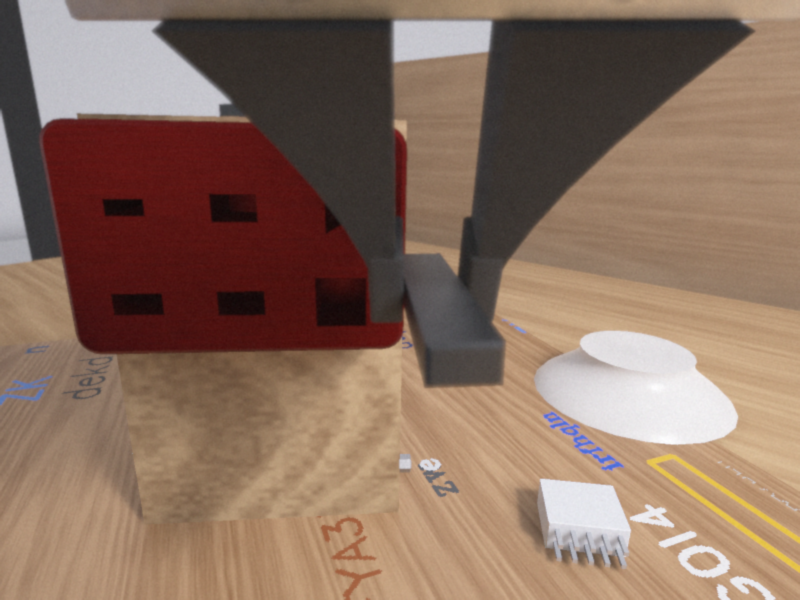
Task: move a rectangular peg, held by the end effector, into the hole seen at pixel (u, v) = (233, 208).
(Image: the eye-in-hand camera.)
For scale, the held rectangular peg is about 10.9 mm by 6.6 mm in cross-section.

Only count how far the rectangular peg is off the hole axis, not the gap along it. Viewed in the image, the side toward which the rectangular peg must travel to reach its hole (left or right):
Left
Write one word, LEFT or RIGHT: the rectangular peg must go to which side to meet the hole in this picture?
LEFT
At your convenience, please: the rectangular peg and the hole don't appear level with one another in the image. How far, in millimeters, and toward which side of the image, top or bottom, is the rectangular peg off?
Toward the bottom, 14.0 mm
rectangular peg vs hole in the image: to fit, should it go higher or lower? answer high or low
high
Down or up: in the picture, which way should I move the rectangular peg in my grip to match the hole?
up
